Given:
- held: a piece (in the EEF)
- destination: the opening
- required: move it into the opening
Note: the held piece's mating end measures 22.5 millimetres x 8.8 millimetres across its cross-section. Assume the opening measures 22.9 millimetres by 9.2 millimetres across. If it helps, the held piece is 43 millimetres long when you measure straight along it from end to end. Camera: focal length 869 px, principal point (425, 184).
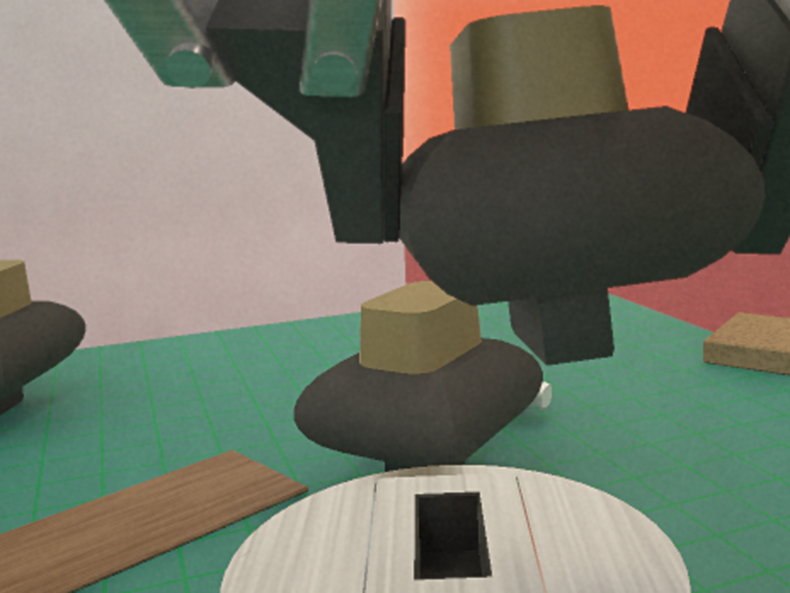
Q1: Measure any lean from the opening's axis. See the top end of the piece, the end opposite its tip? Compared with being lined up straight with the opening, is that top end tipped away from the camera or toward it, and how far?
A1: Away from the camera, 4.1 degrees.
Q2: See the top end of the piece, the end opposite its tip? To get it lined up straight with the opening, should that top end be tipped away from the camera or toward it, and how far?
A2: Toward the camera, 4.1 degrees.
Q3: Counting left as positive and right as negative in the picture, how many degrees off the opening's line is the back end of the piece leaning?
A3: 4.7°
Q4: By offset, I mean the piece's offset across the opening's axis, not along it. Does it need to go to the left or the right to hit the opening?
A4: left
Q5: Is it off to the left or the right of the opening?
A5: right
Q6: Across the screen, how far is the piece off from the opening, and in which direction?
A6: 15.8 mm to the right
